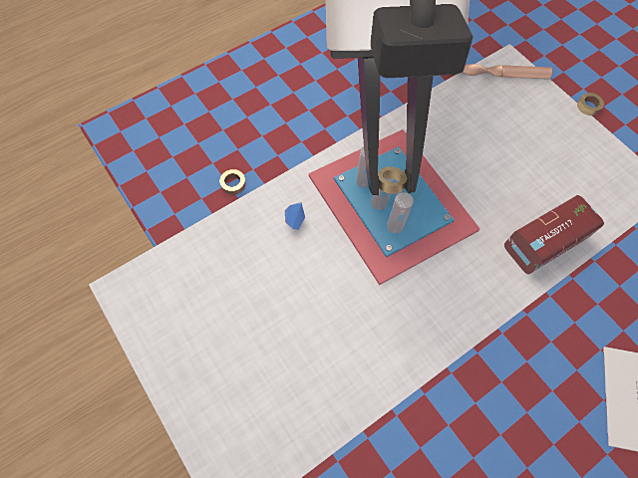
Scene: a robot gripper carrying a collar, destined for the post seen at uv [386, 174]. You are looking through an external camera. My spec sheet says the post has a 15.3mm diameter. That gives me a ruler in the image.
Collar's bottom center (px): (390, 183)
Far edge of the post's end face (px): (388, 168)
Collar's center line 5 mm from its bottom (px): (391, 179)
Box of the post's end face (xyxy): [380, 168, 393, 179]
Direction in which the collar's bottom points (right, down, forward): [-0.07, 0.66, 0.75]
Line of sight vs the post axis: 33°
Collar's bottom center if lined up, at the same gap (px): (387, 169)
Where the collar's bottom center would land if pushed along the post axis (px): (389, 188)

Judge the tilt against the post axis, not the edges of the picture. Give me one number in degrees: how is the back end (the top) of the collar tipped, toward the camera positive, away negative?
-17°

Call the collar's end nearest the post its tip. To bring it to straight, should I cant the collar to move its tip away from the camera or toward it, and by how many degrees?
Tip away from the camera, 17°

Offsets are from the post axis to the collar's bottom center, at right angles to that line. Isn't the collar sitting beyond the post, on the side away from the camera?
No

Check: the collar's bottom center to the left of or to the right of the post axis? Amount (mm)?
5.2 mm right
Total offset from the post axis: 14.3 mm
